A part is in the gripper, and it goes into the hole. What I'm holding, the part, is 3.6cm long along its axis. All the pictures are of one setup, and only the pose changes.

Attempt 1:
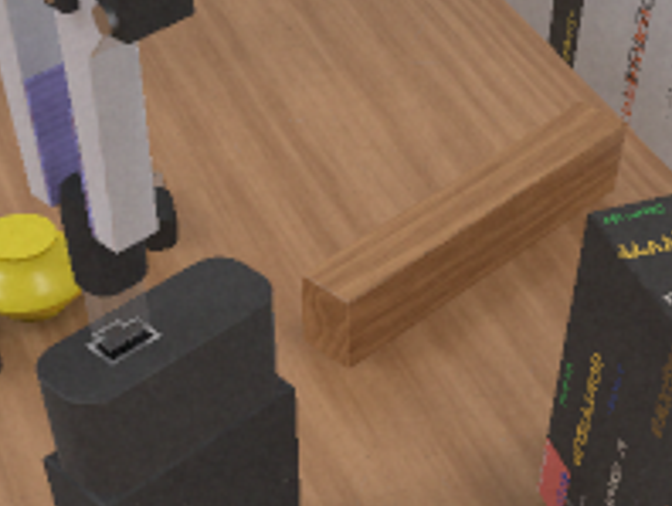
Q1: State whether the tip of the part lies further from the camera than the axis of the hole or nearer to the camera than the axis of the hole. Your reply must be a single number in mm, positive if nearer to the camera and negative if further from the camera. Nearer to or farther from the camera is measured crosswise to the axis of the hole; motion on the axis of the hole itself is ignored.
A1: 0
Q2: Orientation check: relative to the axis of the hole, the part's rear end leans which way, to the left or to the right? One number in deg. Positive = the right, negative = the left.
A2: 0
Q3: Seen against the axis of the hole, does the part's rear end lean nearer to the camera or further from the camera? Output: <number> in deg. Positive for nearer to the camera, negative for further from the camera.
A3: 0
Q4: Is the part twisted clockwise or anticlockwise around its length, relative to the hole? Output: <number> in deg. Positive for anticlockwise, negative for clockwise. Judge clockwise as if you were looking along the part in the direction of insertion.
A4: 0

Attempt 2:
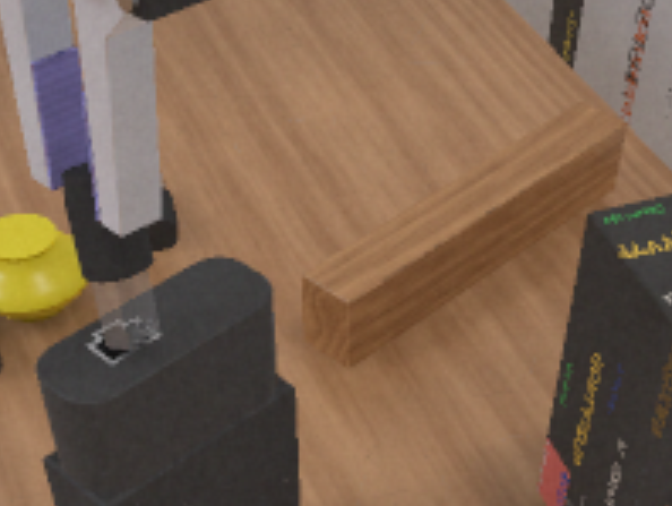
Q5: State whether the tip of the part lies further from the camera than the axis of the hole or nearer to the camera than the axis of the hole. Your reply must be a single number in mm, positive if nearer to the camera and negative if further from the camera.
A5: 4
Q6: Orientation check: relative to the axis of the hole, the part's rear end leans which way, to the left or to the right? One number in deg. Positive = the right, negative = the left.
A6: -3
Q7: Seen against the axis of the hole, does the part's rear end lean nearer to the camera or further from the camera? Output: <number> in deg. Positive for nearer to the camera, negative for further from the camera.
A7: -20
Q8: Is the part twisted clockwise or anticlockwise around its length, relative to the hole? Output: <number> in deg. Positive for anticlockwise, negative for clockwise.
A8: 18

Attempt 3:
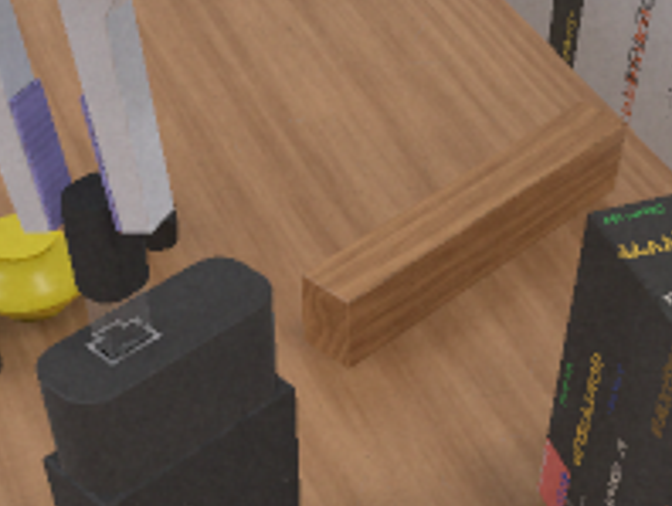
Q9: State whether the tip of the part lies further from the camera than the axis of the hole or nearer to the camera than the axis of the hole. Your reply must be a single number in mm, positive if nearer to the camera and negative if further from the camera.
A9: 0
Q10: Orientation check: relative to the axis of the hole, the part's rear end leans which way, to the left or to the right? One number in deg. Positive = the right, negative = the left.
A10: 0
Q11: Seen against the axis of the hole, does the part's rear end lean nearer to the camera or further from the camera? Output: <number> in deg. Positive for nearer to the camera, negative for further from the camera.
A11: 0
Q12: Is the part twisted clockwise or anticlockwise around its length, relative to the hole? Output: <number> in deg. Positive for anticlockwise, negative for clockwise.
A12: 2

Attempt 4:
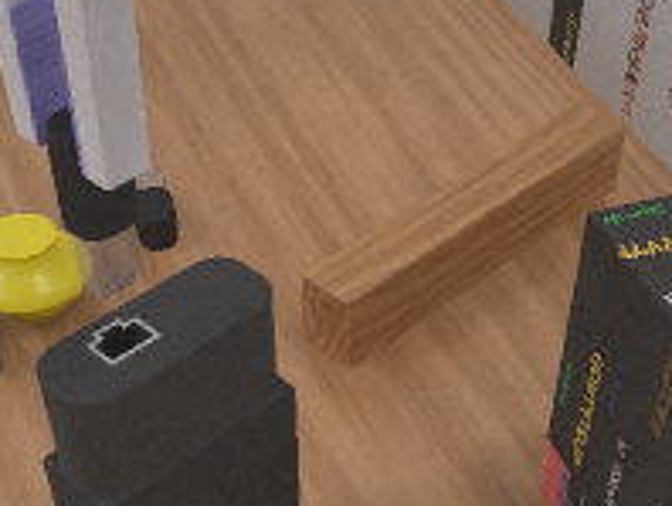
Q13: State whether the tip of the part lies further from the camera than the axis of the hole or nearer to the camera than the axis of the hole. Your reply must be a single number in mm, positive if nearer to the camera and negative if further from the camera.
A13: 0
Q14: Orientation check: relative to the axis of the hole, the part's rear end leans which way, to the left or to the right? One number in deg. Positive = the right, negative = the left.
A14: 0
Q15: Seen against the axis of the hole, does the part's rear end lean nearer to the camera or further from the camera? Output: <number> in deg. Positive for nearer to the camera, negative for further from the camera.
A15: 0
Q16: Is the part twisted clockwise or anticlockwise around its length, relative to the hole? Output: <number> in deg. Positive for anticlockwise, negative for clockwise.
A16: 0

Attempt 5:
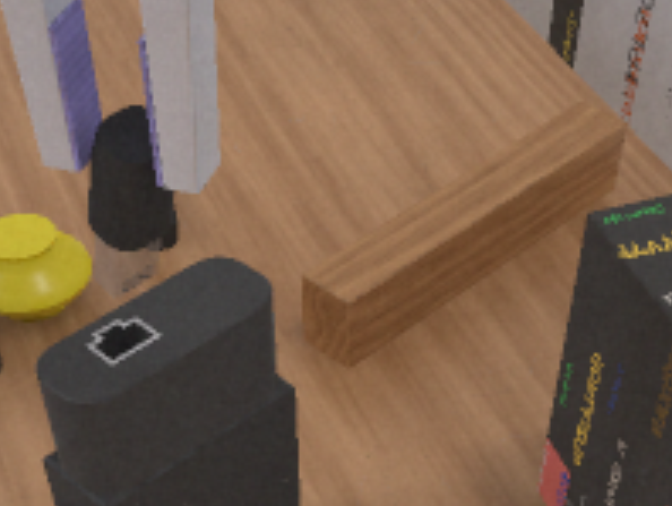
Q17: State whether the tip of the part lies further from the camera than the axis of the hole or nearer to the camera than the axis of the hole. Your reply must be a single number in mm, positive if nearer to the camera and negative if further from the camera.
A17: 9
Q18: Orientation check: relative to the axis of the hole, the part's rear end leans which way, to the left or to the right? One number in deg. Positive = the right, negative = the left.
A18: 10
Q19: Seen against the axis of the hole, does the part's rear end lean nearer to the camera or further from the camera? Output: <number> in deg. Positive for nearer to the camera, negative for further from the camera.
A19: 15
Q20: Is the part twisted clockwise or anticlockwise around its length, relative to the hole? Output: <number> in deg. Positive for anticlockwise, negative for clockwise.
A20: 2
